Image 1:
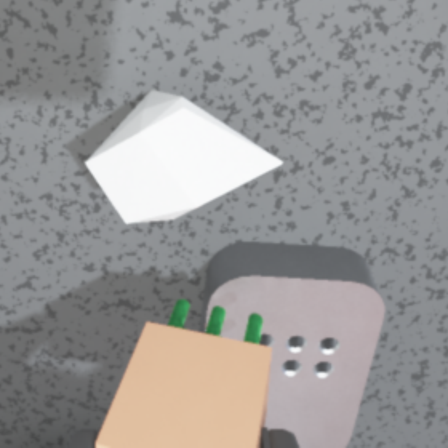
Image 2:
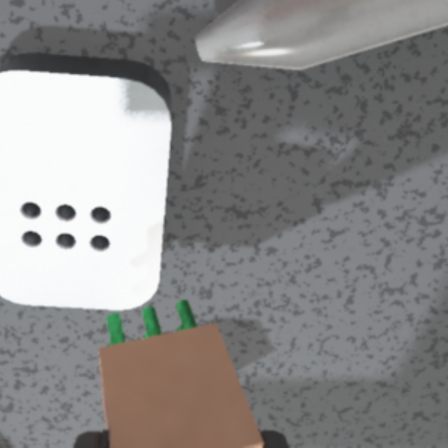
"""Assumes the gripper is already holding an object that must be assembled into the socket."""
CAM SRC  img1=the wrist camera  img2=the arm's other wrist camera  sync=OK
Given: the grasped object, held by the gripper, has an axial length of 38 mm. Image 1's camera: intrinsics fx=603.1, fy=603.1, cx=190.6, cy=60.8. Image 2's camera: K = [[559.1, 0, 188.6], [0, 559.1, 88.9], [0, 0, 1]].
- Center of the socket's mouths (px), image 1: [293, 355]
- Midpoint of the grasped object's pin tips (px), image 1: [218, 326]
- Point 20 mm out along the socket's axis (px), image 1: [309, 433]
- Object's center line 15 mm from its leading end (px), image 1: [202, 383]
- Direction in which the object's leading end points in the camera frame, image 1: [0.24, -0.35, 0.91]
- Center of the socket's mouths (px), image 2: [65, 227]
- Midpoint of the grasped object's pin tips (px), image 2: [149, 324]
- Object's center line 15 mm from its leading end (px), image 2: [163, 379]
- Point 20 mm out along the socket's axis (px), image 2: [46, 288]
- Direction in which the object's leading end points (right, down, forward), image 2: [-0.26, -0.41, 0.88]
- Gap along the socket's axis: 0.0097 m
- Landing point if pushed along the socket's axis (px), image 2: [151, 293]
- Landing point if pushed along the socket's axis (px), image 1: [216, 293]
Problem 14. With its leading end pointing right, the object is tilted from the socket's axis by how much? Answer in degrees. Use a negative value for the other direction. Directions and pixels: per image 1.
+14
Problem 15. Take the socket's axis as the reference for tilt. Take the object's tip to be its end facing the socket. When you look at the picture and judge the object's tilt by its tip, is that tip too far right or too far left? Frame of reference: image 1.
The tip is too far right.
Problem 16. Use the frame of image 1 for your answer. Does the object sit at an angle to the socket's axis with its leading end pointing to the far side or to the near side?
Far side
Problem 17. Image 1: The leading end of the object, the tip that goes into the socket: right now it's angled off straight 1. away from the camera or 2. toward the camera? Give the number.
1
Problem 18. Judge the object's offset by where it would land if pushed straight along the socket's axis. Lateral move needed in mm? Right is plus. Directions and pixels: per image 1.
16.3 mm
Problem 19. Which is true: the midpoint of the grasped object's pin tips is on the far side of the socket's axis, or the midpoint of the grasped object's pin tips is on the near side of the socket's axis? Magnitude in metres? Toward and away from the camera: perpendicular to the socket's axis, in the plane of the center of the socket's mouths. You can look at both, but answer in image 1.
Near side, 0.0226 m
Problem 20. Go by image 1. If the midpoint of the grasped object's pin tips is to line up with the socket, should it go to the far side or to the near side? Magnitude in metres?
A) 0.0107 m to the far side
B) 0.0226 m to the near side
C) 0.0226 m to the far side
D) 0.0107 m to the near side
C
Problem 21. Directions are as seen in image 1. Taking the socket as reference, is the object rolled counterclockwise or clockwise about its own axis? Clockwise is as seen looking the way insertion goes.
Counterclockwise
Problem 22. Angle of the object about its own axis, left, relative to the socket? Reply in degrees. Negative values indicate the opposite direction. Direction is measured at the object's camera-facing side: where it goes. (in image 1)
+4
